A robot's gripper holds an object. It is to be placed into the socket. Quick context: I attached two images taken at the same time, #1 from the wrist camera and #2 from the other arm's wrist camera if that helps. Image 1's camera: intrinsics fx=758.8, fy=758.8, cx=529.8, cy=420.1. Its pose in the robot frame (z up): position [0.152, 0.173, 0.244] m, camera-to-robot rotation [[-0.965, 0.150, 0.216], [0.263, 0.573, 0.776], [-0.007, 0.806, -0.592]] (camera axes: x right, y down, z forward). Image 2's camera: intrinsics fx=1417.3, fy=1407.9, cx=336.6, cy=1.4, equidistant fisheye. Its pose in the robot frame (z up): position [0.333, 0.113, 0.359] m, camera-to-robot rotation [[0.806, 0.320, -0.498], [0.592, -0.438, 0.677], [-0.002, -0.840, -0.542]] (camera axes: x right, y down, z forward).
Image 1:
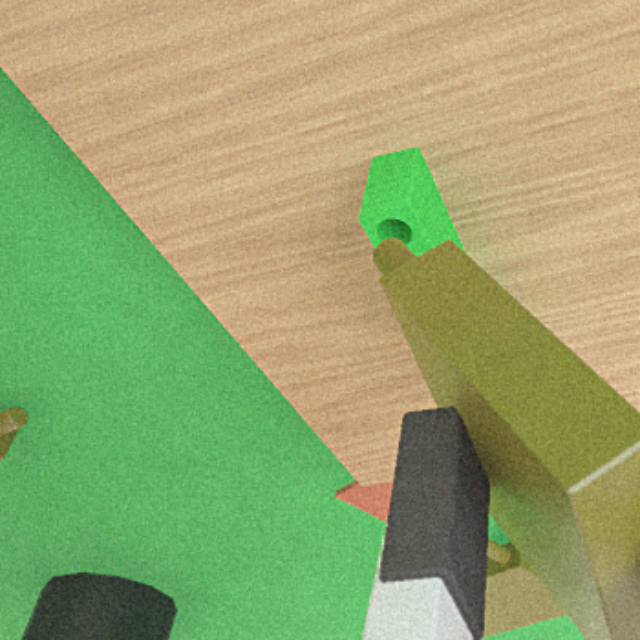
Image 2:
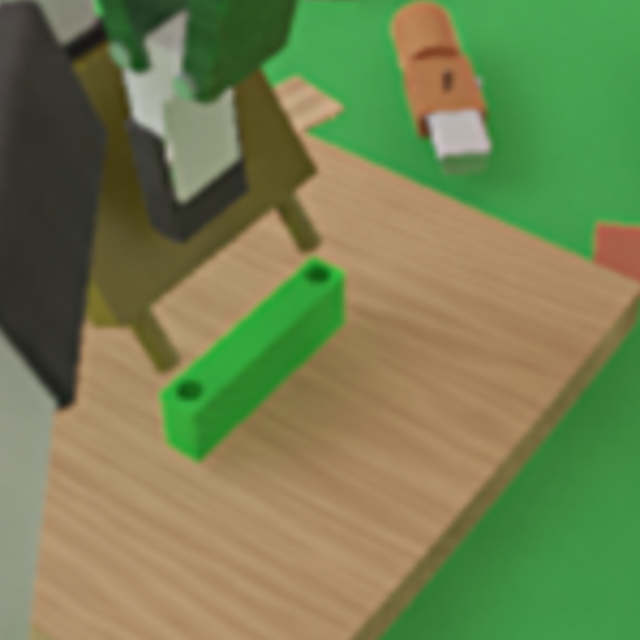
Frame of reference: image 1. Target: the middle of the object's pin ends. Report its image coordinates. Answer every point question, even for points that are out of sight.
(429, 347)
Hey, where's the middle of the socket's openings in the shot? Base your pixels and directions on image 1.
(439, 319)
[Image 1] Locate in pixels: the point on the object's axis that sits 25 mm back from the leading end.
(500, 429)
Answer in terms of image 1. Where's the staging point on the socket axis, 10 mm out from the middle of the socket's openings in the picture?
(435, 358)
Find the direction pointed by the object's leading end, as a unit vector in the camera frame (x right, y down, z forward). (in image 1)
[-0.54, -0.58, 0.62]
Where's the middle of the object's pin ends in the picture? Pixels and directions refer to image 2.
(243, 305)
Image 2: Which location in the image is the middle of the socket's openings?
(256, 330)
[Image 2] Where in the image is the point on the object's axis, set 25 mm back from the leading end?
(184, 203)
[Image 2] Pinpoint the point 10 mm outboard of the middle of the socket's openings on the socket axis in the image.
(254, 297)
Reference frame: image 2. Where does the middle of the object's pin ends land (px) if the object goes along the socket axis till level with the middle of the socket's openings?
(246, 339)
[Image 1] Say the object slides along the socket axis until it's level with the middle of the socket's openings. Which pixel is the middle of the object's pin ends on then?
(433, 307)
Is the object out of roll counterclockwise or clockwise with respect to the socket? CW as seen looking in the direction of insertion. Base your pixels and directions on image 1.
clockwise
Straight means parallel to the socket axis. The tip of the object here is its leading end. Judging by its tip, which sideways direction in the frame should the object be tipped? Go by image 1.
Right
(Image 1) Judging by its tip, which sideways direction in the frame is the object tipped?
Left
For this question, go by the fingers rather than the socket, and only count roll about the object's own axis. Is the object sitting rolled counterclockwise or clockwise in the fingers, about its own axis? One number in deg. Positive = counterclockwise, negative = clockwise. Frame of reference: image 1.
1
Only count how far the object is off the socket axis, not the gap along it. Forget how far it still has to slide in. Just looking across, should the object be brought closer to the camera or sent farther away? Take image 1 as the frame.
farther away
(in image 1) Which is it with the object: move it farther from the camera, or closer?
Move it farther from the camera, 3 mm.
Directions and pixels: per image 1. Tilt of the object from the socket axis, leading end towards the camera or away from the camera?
away
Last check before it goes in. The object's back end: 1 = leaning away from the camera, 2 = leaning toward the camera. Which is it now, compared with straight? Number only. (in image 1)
2
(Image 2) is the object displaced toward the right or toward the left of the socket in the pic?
toward the left
